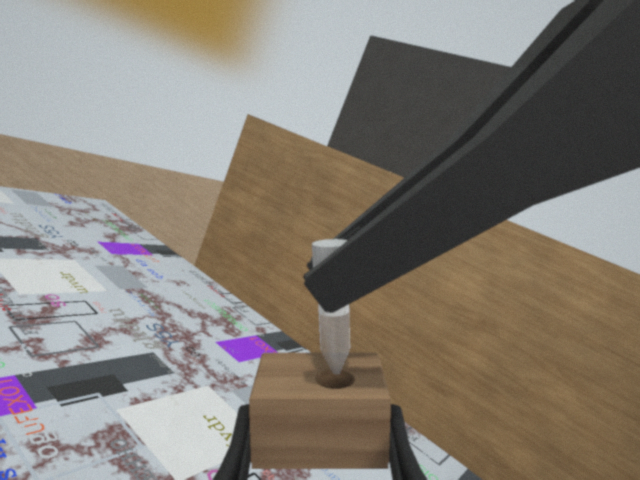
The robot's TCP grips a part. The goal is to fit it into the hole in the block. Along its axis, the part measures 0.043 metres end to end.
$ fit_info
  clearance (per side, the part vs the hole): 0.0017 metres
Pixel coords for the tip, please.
(336, 372)
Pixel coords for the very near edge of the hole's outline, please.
(334, 389)
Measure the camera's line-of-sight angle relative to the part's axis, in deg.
63°
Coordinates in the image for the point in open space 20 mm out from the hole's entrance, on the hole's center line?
(335, 320)
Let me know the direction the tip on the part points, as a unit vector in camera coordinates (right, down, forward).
[0.04, 0.98, 0.19]
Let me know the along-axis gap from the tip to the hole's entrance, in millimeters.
2.5 mm
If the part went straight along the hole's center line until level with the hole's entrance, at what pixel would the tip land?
(336, 379)
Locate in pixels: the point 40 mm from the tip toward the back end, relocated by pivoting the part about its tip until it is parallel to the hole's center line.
(337, 251)
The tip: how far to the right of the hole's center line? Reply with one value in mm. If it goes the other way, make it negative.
0.4
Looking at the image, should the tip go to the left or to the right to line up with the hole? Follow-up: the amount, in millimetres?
left, 0.4 mm
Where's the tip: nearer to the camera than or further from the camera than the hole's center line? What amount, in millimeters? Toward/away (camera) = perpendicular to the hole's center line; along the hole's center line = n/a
nearer, 0.7 mm
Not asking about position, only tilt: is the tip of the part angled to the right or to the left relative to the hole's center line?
right
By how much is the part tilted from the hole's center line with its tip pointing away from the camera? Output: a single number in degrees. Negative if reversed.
-1
